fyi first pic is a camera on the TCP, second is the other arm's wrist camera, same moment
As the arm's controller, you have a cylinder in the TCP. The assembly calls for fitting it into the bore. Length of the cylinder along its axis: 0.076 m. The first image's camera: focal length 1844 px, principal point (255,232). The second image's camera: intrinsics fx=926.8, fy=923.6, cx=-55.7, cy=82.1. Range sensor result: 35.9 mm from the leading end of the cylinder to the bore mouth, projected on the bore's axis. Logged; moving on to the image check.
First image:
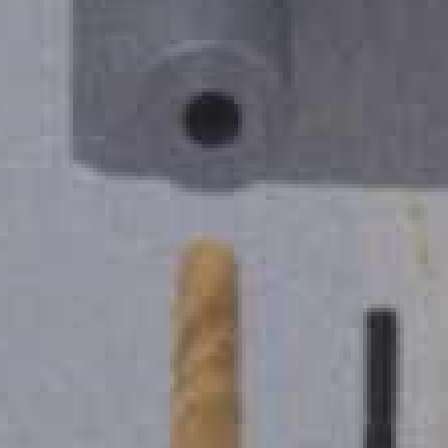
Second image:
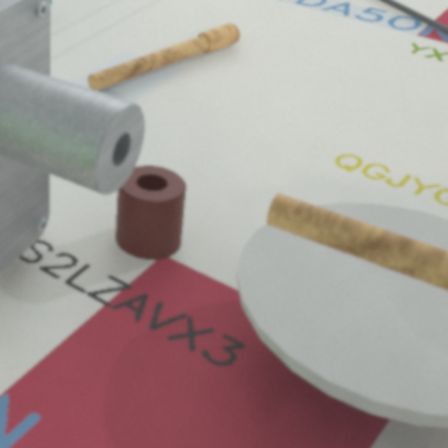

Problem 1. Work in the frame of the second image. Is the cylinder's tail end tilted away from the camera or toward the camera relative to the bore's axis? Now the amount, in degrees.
0 deg
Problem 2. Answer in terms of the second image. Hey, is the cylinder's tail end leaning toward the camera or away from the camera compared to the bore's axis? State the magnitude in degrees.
0 deg
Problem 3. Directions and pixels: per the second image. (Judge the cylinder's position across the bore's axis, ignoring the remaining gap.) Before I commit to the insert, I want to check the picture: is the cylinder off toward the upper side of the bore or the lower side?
It's off toward the lower side in the picture.
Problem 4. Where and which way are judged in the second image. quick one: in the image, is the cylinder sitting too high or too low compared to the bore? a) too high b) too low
b
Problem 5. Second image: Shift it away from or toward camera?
Away
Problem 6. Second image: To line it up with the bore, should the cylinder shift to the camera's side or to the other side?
the other side
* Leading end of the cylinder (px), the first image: (208,265)
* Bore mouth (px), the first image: (212,120)
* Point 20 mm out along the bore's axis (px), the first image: (211,186)
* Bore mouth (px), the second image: (121,149)
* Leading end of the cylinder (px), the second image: (273,209)
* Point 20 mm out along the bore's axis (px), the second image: (204,178)
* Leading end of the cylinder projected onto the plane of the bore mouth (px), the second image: (116,153)
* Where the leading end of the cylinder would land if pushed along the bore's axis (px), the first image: (210,136)
